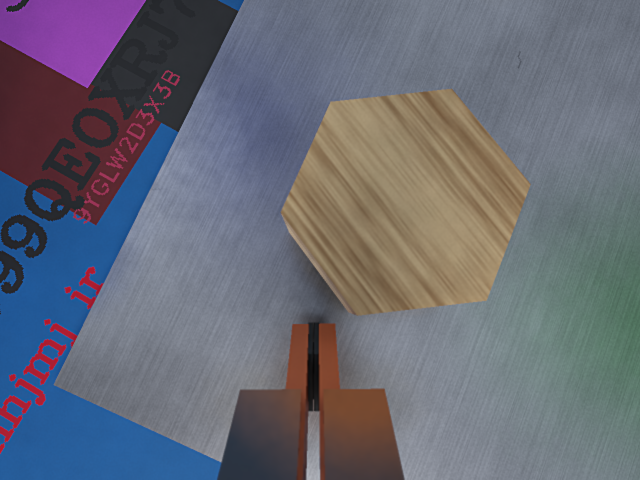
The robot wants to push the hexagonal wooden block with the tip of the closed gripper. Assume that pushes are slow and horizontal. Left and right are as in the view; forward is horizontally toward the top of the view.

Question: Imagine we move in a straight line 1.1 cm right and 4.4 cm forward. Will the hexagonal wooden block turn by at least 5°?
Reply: Yes
